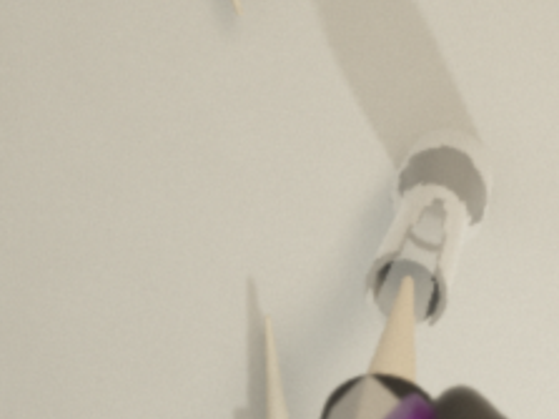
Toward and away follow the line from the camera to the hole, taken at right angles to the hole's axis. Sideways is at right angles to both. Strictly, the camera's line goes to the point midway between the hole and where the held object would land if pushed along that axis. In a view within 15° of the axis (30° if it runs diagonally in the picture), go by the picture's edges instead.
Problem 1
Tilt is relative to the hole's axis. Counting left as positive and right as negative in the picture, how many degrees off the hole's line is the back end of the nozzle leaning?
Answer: -4°

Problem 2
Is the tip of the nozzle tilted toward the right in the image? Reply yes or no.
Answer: no

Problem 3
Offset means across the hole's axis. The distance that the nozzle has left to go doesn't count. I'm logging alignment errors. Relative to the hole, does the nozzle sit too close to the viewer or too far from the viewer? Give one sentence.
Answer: It sits too close to the viewer.

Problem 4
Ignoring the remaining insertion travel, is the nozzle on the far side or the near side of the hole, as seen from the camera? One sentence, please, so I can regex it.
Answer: It is on the near side.

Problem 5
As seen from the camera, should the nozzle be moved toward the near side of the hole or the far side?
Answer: far
